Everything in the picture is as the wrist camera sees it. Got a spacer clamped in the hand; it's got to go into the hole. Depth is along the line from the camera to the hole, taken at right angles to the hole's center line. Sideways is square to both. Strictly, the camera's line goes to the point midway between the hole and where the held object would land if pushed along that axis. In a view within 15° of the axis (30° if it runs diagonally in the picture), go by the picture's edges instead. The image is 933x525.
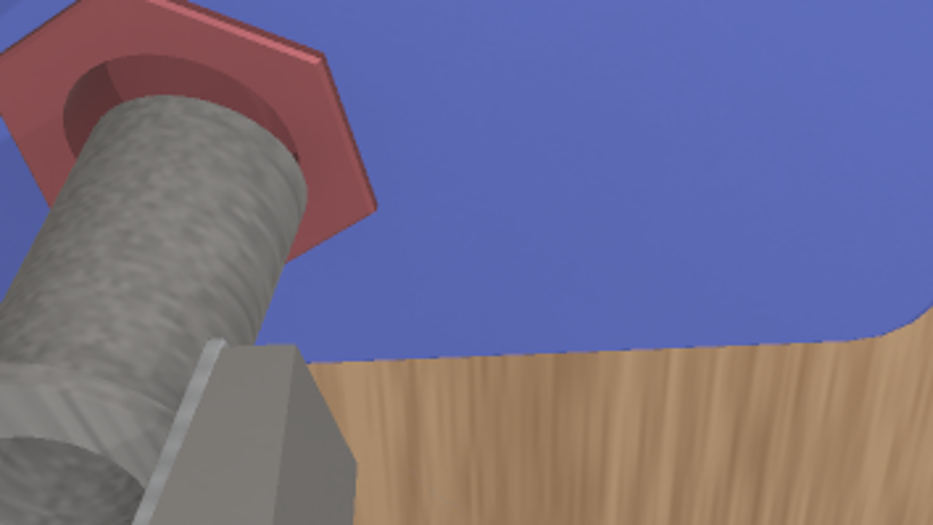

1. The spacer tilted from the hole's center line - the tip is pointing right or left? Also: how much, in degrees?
left, 2°
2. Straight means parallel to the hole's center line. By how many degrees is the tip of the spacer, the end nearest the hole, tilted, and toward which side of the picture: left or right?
2° to the left
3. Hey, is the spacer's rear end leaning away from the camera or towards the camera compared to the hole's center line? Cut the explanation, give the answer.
away
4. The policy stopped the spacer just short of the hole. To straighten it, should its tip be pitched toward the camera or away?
Its tip should be pitched away from the camera.
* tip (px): (199, 175)
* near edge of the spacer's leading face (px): (233, 110)
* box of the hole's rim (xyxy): [63, 54, 299, 232]
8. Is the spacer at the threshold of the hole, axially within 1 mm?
no
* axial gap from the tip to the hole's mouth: 4 mm
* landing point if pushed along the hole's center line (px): (213, 148)
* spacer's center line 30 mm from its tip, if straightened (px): (70, 434)
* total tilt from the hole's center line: 4°
